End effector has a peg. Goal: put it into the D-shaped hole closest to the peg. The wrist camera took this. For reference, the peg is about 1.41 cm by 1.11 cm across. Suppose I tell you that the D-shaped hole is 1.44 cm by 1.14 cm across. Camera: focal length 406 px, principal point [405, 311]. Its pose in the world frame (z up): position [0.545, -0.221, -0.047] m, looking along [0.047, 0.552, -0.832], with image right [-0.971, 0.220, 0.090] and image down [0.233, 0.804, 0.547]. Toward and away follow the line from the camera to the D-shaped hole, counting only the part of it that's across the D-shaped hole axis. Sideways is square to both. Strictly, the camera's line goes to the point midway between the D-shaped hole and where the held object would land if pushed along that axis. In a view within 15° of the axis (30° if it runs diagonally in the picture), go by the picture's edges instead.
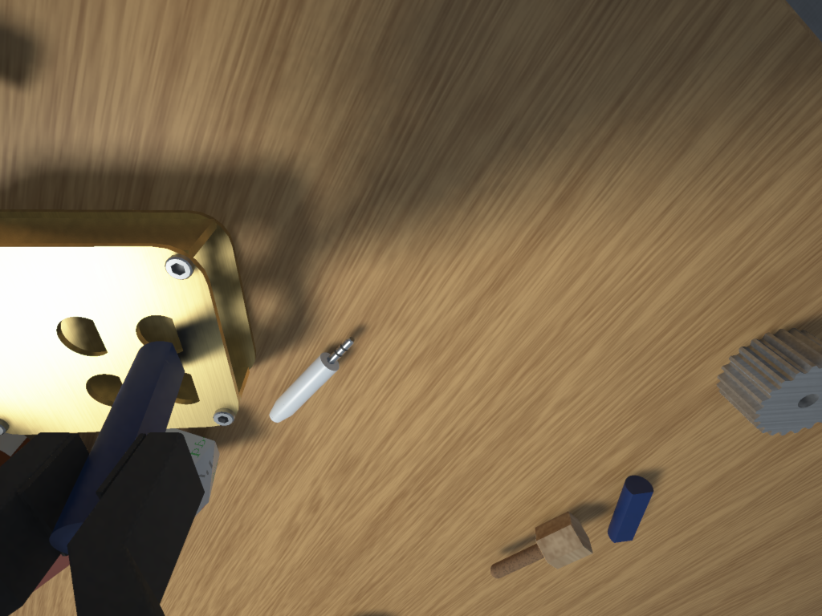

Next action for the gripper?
Swing the peg's rear end 7° left, pivoting on its tip. Shift the peg 3.8 mm left and 5.0 mm towards the camera. Then slide it straight in.
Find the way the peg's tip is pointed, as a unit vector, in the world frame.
[0.08, -0.10, -0.99]
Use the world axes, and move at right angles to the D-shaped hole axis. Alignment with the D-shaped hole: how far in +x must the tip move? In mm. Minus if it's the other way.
-1.7
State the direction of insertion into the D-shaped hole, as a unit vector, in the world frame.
[0.00, 0.00, -1.00]
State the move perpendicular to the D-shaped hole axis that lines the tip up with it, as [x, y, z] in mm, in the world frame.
[-1.7, -6.1, 0.0]
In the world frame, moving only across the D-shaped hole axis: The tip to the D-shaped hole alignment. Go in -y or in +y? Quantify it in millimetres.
-y, 6.1 mm
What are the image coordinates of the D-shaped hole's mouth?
[162, 335]
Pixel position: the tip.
[164, 359]
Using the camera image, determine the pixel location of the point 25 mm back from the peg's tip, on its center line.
[137, 429]
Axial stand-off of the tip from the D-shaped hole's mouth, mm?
3.3 mm
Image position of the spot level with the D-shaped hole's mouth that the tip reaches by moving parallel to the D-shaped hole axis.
[168, 352]
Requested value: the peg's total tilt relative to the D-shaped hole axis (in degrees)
7°
